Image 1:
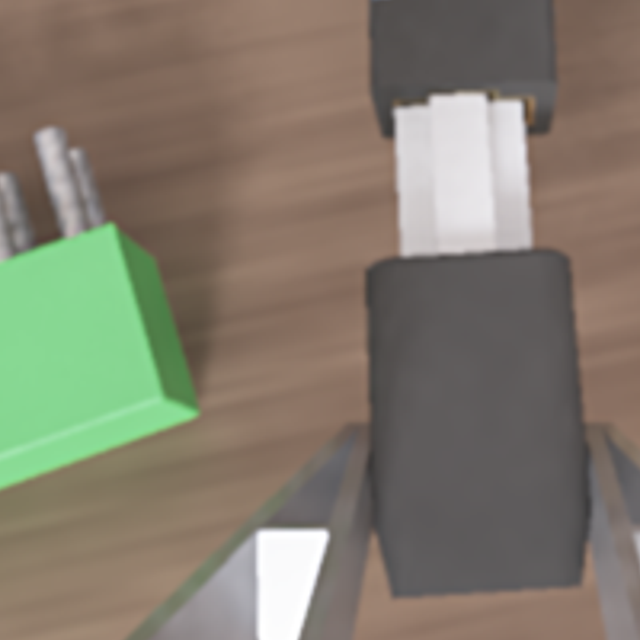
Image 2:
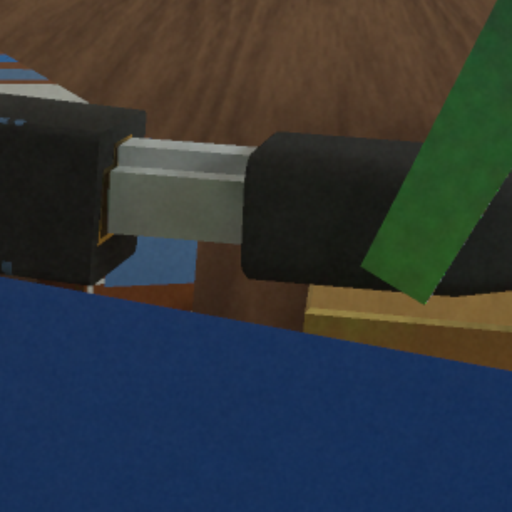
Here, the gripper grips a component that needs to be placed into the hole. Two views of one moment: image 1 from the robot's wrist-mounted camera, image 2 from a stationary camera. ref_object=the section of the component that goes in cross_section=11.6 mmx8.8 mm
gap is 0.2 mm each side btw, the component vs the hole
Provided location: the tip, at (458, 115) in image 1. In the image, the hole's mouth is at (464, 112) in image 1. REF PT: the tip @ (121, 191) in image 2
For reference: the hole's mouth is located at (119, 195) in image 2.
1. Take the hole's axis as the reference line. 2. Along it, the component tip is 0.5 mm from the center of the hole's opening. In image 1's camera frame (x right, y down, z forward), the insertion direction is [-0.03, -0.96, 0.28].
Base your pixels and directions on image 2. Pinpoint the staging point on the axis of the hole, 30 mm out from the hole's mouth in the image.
(391, 230)

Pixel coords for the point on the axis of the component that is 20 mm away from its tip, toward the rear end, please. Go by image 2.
(304, 206)

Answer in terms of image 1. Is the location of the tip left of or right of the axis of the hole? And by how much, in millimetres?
1 mm left

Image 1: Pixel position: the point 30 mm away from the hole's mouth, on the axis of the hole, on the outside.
(472, 432)

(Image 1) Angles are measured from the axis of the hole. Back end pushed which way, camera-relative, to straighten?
Away from the camera.

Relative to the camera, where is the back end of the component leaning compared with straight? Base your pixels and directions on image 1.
Toward the camera

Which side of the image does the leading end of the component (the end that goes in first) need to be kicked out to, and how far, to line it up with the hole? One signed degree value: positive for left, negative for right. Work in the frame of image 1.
-2°

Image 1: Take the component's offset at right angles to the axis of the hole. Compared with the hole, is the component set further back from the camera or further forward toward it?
Further forward

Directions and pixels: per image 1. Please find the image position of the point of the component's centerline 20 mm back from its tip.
(471, 322)

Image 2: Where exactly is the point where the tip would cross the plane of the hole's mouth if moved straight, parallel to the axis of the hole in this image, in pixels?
(117, 191)

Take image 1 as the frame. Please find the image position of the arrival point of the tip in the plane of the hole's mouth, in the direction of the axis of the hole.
(458, 110)

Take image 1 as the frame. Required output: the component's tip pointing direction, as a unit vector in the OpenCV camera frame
[-0.06, -0.95, 0.31]

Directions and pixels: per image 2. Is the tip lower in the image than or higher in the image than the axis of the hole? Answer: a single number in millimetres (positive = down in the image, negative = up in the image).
0

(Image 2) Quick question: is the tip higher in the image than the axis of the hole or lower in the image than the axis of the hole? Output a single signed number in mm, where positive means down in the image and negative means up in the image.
0
